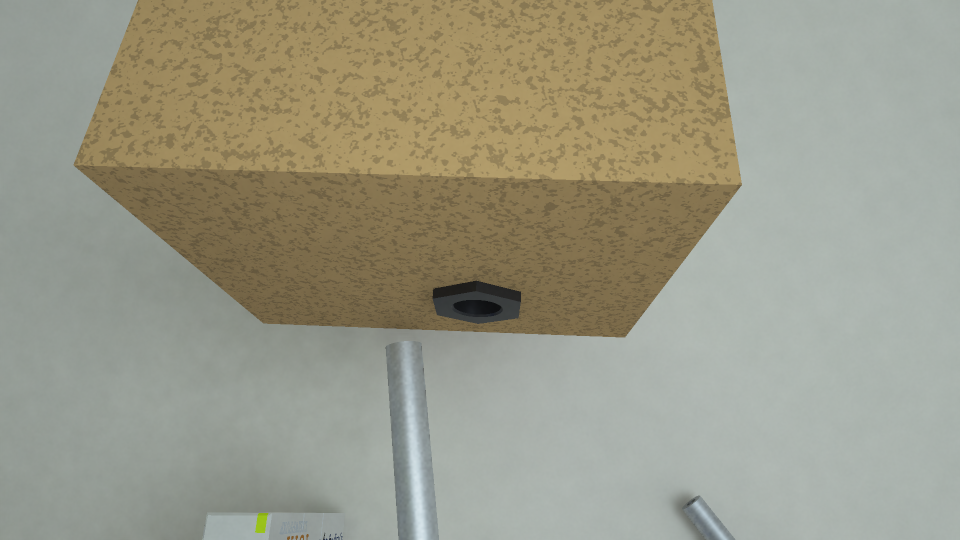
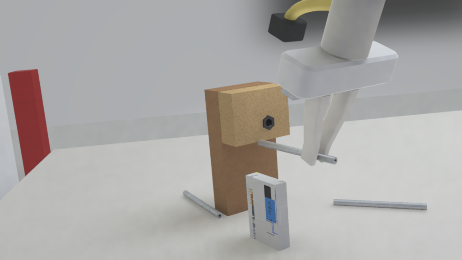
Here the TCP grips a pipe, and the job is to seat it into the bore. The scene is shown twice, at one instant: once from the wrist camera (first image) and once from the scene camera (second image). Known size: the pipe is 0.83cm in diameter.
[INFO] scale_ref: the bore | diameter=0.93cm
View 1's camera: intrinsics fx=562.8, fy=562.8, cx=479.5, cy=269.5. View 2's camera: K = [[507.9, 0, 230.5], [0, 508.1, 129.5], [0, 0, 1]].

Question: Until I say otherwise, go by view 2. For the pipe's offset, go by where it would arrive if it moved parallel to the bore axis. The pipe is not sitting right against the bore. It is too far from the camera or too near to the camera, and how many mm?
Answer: Too near to the camera, by 8.2 mm.

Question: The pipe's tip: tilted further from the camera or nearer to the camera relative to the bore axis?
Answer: Nearer
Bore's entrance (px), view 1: x=477, y=308
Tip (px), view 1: x=403, y=345
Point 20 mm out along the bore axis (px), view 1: x=471, y=412
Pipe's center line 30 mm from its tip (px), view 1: x=414, y=482
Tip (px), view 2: x=259, y=142
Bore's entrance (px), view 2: x=269, y=122
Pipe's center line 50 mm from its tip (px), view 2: x=289, y=149
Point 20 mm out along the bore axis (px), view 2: x=278, y=124
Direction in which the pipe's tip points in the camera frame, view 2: [-0.66, -0.15, 0.73]
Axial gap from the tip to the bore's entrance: 1.9 mm
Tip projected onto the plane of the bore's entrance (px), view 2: x=259, y=142
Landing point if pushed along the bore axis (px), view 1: x=404, y=337
